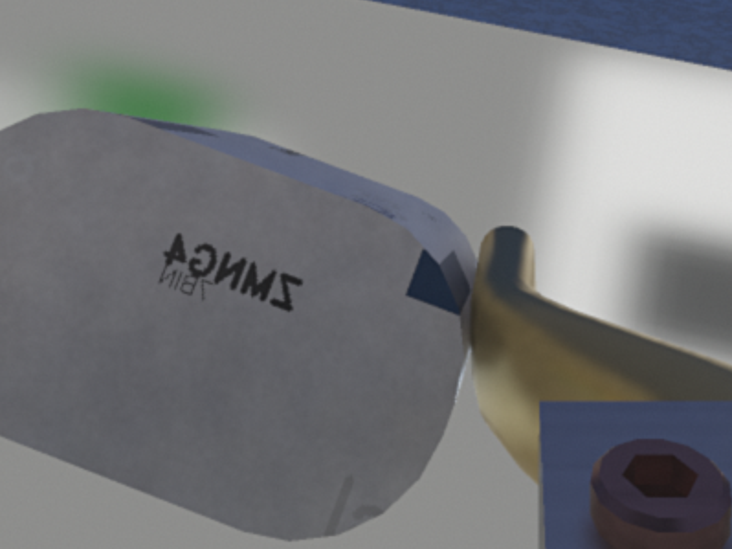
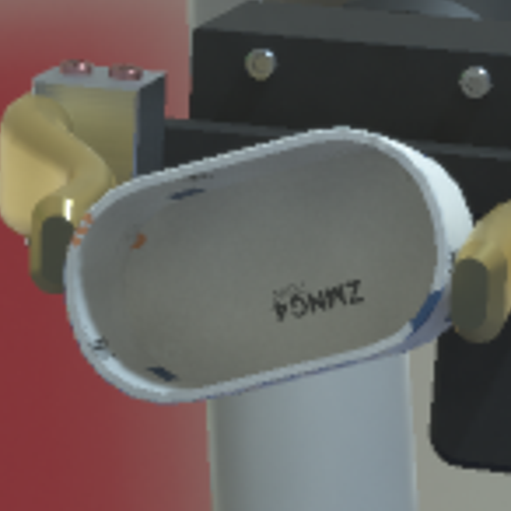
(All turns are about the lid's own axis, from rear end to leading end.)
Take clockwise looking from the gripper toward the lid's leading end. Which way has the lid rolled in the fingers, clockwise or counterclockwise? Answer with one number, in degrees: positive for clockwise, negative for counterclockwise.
20.1

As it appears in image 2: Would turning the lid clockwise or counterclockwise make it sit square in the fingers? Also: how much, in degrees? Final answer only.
Clockwise, 20.1°

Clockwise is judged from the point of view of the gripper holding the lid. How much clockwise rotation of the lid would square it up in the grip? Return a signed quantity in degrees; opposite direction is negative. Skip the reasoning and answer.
-20.1

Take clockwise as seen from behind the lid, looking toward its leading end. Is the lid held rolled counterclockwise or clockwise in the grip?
Clockwise
